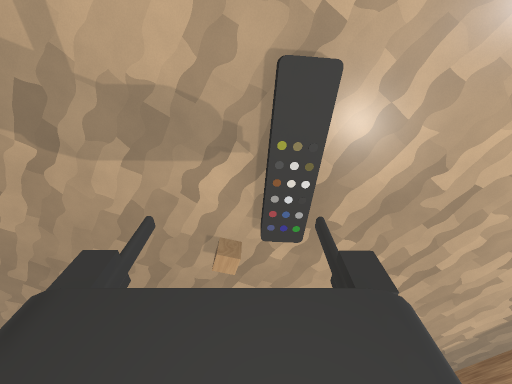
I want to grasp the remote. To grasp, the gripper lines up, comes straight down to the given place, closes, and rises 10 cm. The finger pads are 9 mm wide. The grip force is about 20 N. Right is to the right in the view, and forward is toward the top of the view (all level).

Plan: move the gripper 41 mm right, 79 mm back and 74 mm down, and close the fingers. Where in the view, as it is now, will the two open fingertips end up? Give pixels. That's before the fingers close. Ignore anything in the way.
(240, 236) and (326, 236)

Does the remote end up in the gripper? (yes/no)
no
